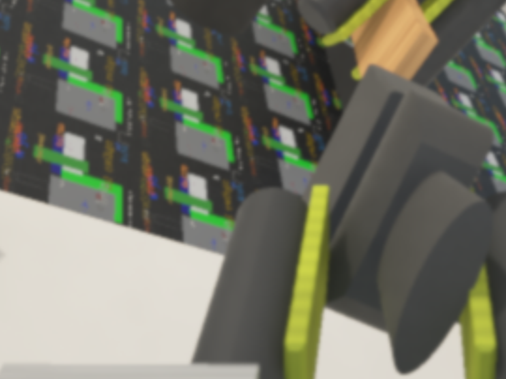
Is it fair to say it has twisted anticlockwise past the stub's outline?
Yes
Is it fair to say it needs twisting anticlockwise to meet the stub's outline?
No
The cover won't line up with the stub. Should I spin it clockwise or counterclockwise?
Spin it 7° clockwise.
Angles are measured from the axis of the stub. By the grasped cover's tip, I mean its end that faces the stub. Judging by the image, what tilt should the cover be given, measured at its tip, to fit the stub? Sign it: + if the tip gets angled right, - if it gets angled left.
6°
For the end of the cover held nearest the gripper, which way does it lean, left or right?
right
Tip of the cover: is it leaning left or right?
Left.
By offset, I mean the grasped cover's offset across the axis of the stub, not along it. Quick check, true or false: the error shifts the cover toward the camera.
False
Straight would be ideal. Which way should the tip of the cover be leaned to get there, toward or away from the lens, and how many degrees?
Toward the lens, 6°
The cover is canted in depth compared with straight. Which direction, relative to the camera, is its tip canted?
Away from the camera
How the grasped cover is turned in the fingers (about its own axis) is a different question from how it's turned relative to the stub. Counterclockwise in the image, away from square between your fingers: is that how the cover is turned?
No
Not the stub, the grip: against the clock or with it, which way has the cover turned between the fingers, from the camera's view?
with
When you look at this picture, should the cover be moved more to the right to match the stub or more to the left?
right
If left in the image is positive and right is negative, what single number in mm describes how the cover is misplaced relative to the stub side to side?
+7.1 mm
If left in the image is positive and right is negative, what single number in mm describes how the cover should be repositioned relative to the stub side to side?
-7.1 mm
